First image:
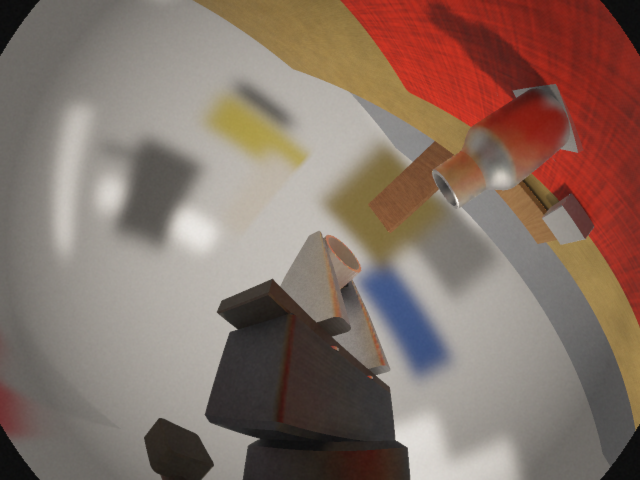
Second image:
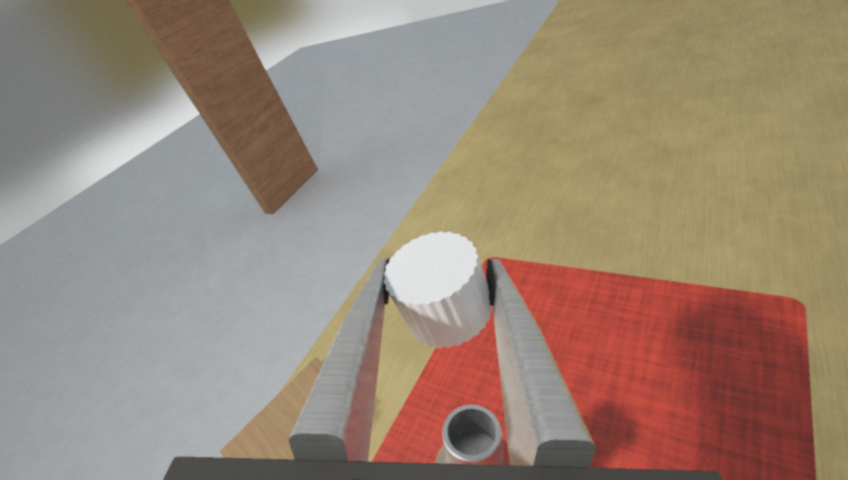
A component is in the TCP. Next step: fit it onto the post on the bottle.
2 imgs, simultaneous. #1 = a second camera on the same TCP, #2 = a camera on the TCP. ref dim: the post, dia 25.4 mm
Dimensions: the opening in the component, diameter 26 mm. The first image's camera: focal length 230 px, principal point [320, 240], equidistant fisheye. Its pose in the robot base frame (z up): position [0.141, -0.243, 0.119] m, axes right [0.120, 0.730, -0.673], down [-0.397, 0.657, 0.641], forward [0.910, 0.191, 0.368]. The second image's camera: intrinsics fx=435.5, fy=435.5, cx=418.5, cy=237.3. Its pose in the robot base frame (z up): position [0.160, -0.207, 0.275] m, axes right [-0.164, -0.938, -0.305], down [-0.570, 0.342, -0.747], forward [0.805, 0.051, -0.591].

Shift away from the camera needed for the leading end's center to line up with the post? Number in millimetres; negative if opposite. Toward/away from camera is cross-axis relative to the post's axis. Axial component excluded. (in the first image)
-6.1
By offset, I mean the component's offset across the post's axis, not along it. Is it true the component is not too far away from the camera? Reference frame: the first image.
No
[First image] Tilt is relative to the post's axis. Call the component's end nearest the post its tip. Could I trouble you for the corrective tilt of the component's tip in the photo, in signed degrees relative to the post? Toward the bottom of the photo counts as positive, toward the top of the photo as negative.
+10.8°
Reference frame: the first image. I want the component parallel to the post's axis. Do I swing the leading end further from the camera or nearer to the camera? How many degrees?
1.9° further
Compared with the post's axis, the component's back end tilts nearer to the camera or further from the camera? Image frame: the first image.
further
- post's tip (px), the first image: [444, 189]
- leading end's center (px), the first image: [344, 253]
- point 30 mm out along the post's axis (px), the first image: [400, 219]
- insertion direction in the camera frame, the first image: [0.79, -0.52, -0.33]
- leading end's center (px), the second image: [448, 309]
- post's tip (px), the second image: [471, 430]
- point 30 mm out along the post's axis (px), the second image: [466, 390]
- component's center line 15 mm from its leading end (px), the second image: [436, 281]
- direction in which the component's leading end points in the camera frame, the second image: [0.31, 0.72, 0.62]
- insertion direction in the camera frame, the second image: [0.14, 0.79, 0.59]
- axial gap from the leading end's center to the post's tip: 69.3 mm
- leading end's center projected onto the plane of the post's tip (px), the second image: [464, 419]
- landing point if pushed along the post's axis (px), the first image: [441, 189]
